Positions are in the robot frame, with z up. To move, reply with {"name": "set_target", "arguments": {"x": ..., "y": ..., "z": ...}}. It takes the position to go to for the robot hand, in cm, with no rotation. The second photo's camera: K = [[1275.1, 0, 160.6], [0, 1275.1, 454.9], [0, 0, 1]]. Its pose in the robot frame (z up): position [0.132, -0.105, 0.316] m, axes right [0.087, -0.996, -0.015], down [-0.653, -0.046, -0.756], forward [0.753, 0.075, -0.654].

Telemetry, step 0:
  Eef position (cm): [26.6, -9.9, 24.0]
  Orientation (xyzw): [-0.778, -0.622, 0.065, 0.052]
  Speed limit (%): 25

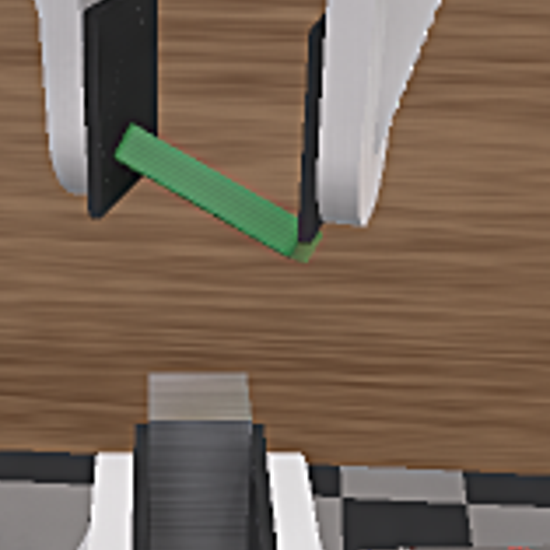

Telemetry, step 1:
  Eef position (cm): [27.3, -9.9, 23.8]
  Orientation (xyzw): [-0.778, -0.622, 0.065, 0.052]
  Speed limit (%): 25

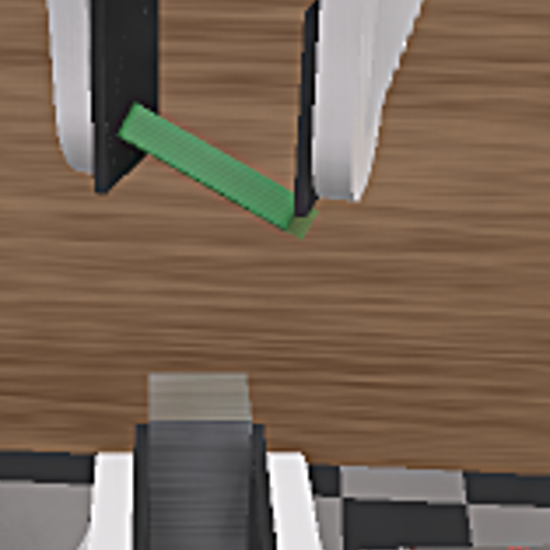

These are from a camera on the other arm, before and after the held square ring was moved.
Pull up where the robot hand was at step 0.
[26.6, -9.9, 24.0]

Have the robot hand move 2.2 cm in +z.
{"name": "set_target", "arguments": {"x": 27.3, "y": -9.9, "z": 26.0}}

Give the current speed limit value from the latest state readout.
25%
